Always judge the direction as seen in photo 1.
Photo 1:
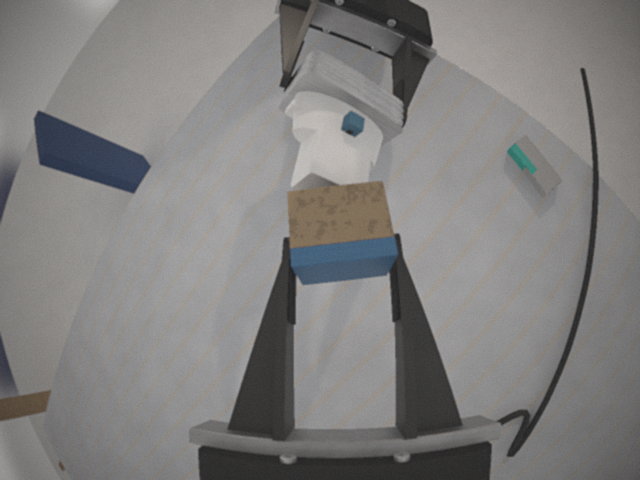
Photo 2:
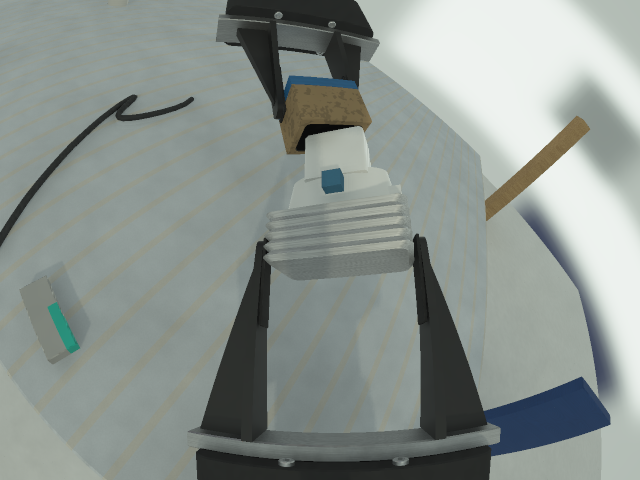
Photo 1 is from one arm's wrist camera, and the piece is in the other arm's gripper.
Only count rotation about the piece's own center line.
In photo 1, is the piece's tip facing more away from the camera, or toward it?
toward

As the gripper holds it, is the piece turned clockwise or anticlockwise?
clockwise
